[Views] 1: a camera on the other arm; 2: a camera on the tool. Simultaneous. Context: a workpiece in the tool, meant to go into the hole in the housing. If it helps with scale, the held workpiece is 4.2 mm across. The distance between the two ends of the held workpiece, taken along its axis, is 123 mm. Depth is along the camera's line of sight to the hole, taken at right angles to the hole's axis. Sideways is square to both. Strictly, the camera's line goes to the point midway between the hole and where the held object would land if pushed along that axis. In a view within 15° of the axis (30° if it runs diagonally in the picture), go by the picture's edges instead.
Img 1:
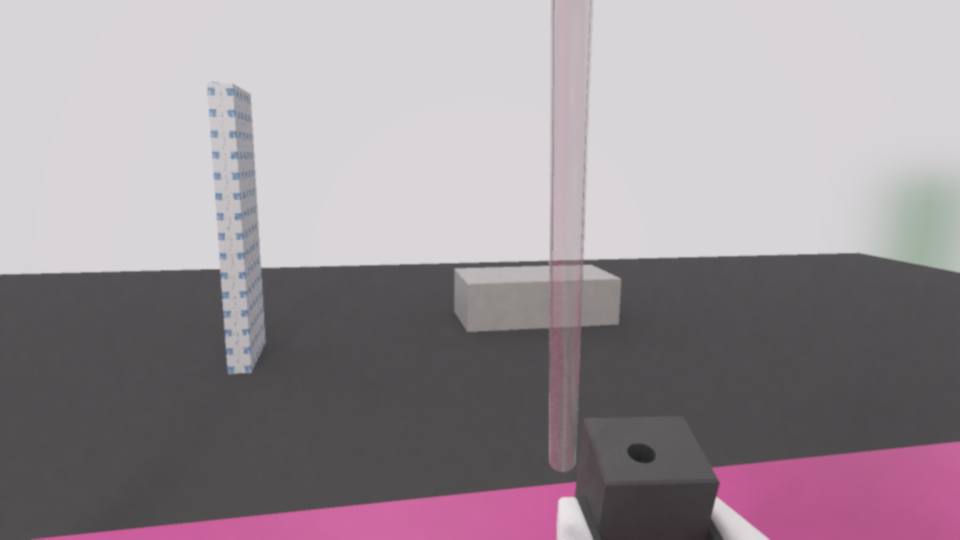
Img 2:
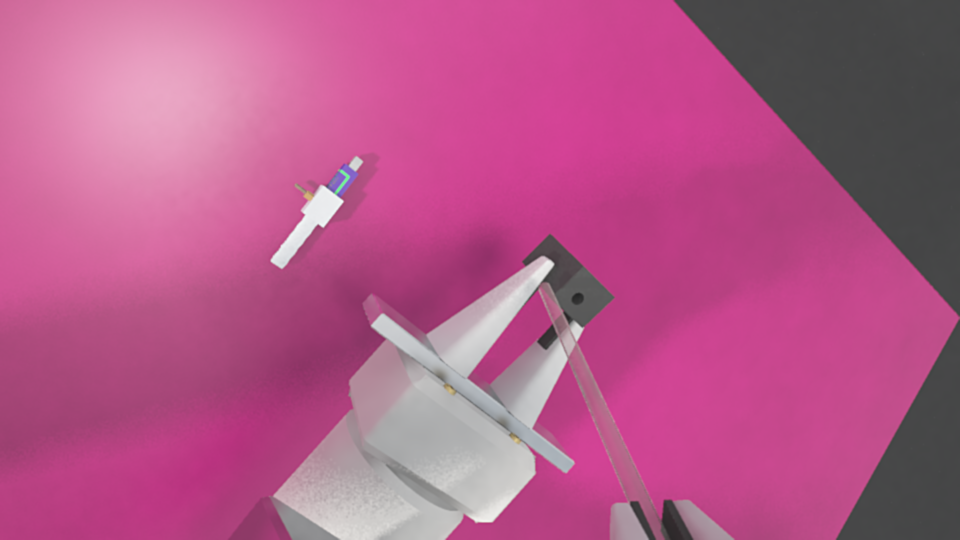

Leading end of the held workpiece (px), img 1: [562, 460]
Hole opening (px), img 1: [641, 453]
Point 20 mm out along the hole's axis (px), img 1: [659, 353]
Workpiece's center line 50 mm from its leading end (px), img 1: [568, 160]
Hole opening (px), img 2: [577, 298]
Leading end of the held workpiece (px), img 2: [544, 287]
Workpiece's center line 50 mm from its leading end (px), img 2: [579, 366]
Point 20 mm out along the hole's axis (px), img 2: [600, 324]
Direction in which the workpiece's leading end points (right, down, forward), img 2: [-0.09, -0.39, 0.92]
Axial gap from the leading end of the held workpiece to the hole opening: 3.5 mm
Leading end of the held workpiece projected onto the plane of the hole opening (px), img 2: [541, 283]
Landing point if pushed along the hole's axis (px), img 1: [560, 477]
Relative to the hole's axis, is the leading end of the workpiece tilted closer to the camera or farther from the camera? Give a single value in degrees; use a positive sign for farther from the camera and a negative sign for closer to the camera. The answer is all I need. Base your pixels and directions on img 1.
7
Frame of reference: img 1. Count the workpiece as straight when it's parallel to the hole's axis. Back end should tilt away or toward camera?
away
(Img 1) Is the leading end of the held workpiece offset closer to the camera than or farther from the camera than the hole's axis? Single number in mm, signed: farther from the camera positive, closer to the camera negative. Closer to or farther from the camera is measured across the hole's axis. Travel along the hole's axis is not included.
-9.6
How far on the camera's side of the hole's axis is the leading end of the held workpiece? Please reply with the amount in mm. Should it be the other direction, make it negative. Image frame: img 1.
9.6
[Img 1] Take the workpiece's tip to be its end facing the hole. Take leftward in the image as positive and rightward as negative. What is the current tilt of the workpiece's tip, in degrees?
-3°
